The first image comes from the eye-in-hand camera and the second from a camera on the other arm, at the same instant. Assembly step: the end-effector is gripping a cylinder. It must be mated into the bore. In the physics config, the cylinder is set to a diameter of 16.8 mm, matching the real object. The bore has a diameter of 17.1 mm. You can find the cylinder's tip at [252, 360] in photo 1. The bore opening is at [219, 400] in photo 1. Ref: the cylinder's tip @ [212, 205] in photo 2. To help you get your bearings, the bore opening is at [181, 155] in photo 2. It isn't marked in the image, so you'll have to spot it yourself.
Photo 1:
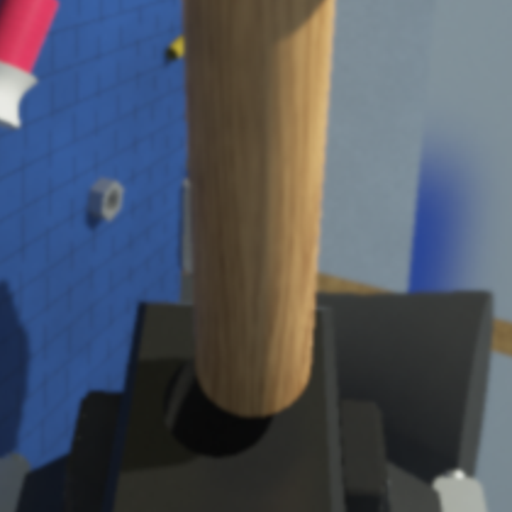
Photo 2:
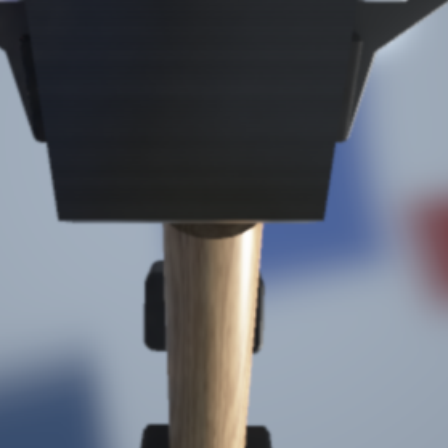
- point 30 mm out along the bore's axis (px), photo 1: [216, 264]
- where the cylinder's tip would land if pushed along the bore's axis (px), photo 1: [252, 400]
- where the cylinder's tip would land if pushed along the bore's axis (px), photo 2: [213, 156]
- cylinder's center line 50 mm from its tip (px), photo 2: [208, 397]
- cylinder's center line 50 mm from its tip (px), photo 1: [256, 90]
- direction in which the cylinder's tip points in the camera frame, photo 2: [0.00, -0.87, -0.49]
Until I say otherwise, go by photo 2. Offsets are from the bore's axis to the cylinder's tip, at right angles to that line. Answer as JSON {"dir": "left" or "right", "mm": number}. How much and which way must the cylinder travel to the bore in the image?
{"dir": "left", "mm": 5.0}
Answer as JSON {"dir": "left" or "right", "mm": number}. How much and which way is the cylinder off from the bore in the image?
{"dir": "right", "mm": 5.0}
